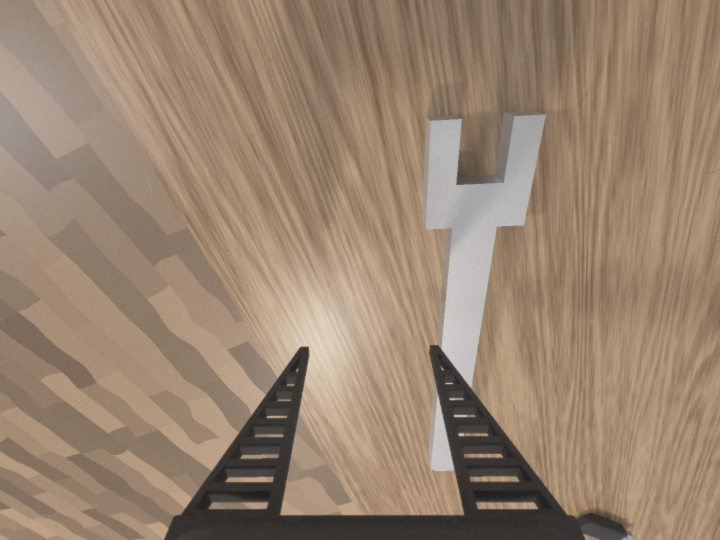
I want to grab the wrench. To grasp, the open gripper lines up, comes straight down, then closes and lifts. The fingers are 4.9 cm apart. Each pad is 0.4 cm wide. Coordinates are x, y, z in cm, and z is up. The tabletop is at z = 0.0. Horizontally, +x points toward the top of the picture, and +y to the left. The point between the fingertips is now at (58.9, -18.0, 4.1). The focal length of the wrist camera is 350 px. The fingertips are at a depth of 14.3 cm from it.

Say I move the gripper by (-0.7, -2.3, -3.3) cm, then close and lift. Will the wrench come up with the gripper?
No

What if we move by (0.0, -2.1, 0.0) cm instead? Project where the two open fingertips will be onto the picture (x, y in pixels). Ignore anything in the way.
(359, 350) and (480, 349)

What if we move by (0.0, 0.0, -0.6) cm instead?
(311, 340) and (427, 339)
